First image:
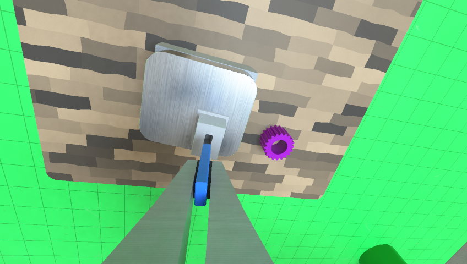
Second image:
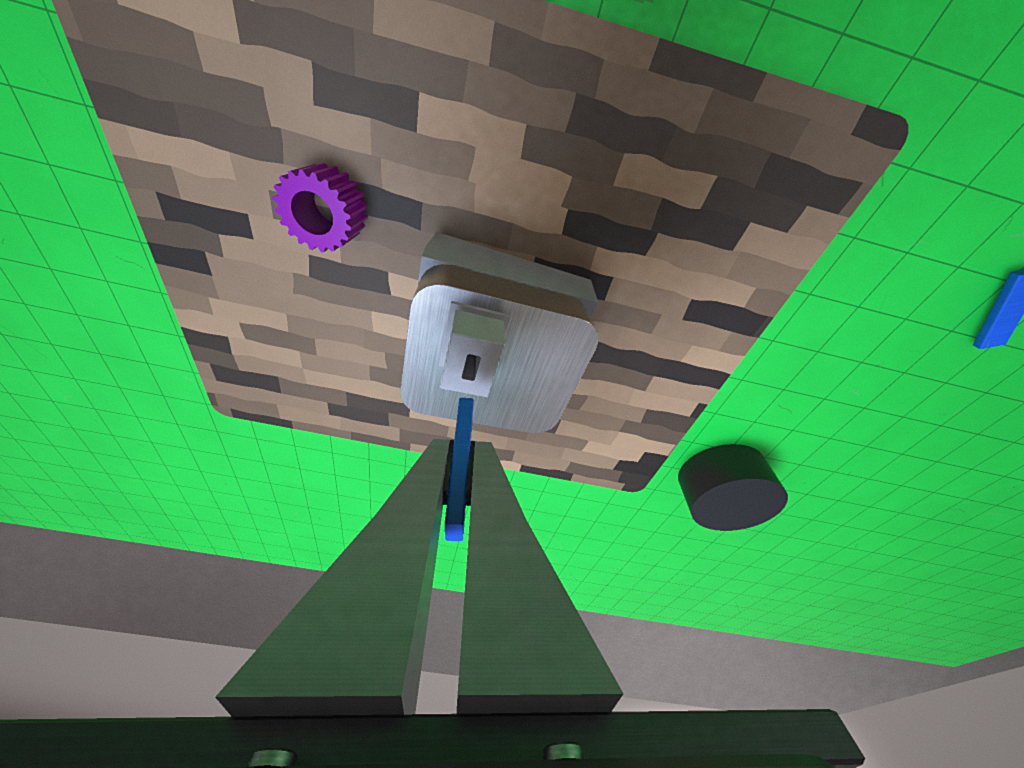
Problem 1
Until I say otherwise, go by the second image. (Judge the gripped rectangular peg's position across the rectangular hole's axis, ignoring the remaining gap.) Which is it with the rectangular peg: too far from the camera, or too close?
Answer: Too far from the camera, 2.9 mm.
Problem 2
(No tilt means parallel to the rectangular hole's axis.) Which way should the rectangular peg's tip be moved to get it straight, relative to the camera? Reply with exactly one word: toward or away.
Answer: away
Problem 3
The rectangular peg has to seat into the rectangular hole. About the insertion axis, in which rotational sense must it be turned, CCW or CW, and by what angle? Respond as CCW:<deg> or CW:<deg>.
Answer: CW:9.9
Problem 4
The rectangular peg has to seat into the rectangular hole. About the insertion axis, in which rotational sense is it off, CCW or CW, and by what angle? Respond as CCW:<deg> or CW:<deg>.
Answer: CCW:9.9
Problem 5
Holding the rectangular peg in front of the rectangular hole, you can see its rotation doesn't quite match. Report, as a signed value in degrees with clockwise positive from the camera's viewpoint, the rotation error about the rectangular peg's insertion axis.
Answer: -9.9 degrees
